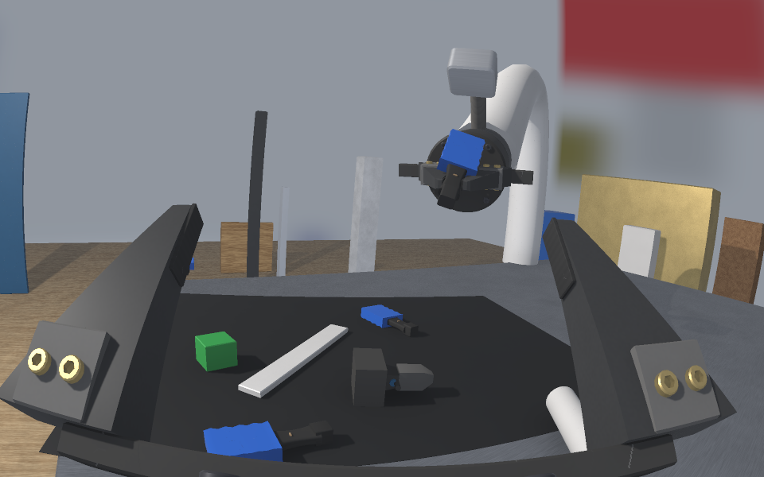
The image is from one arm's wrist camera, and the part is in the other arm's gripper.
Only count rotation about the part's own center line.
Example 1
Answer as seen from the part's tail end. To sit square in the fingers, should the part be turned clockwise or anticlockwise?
clockwise
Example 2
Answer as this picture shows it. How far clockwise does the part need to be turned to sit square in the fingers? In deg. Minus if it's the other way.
-19
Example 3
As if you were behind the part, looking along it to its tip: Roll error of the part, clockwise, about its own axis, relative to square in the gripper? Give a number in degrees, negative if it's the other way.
-19
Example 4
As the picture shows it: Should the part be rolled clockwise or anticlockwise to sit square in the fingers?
anticlockwise
